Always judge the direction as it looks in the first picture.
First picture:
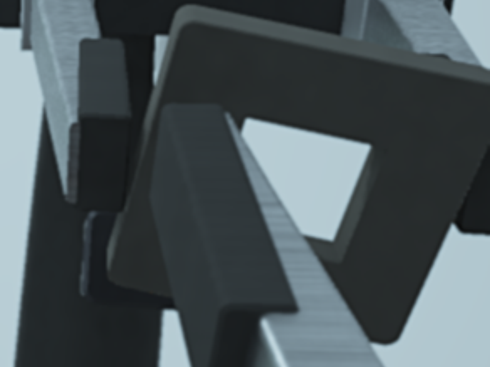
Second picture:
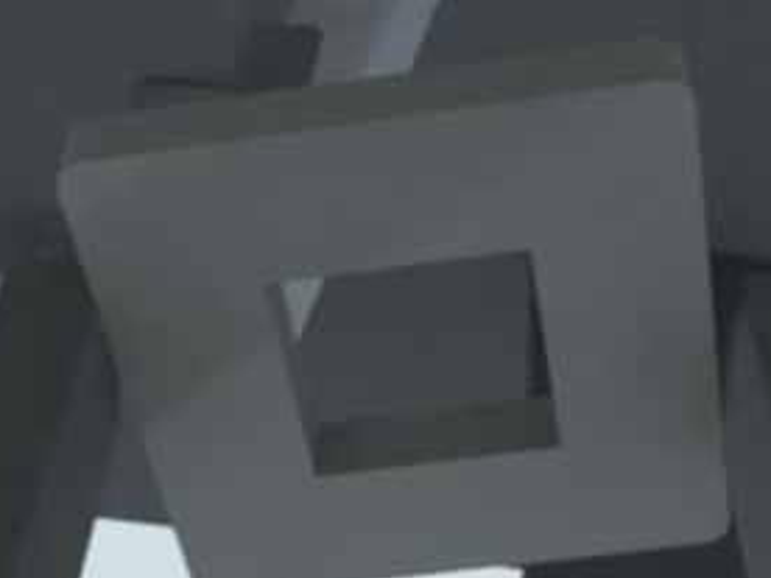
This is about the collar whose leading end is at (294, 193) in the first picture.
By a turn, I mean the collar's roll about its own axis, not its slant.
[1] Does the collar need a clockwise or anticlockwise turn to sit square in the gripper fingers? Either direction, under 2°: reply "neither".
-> anticlockwise

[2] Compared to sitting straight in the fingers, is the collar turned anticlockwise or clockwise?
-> clockwise

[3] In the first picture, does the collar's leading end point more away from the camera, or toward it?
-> toward
